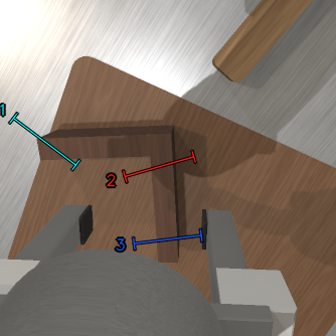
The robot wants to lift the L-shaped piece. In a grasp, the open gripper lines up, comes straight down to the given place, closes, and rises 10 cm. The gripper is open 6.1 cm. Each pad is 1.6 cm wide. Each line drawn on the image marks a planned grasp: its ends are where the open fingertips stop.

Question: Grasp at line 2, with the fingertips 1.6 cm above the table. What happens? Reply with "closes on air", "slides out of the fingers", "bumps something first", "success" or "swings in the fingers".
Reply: success
